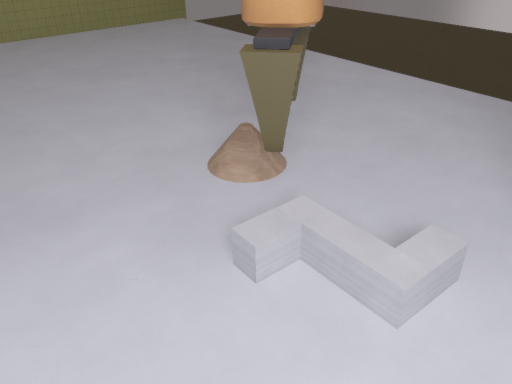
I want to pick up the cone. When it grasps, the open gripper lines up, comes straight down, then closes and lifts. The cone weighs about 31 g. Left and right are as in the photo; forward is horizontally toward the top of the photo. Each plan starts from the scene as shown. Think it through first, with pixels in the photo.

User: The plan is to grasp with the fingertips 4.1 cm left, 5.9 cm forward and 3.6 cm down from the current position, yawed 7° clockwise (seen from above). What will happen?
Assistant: Open fingertips: (212, 159) and (247, 117)
Their height above the table: 2.0 cm
Way in: clear.
The fingers overlap it by 0.9 cm from their tips.
They meet a corner or a slope.
That's too steep for friction to hold.
Answer: It slips out as the fingers close.

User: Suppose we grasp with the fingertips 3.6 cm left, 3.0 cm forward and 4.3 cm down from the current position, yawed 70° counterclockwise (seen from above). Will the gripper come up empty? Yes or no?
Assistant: Open fingertips: (190, 146) and (286, 170)
Their height above the table: 1.3 cm
Way in: clear.
The fingers overlap it by 1.3 cm from their tips.
They meet a corner or a slope.
That's too steep for friction to hold.
Answer: Yes
